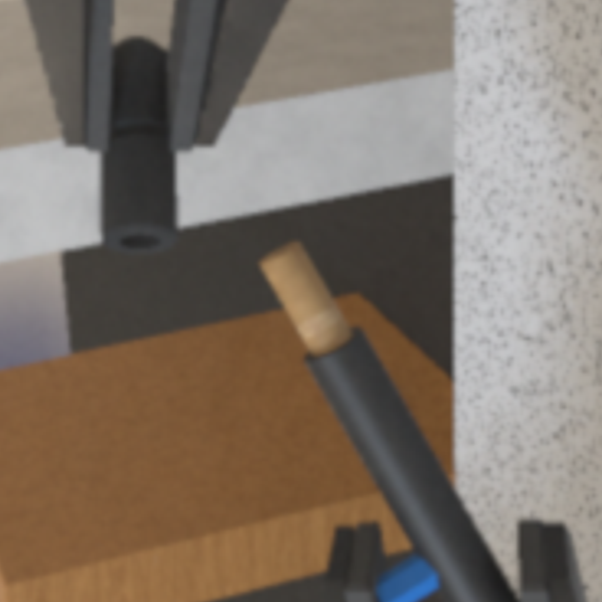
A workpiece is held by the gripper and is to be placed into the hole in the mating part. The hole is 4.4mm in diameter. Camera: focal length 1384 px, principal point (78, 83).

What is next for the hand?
Tilt the workpiece's rear end 28° left and 28° to the near side, pivoting on its tip. Move the workpiece 13.8 mm left and 17.8 mm to the far side. Then push it straight in.
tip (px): (279, 252)
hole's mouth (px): (139, 241)
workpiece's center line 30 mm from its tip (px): (442, 533)
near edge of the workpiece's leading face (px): (285, 253)
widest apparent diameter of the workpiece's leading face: 44 px
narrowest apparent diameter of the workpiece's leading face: 7 px
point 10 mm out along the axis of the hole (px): (141, 332)
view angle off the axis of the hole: 70°
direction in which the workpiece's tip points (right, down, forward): [-0.50, -0.86, 0.02]
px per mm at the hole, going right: 9.3
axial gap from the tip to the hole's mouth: 8.0 mm
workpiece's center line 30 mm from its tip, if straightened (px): (302, 594)
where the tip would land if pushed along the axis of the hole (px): (273, 172)
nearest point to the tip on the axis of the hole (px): (141, 313)
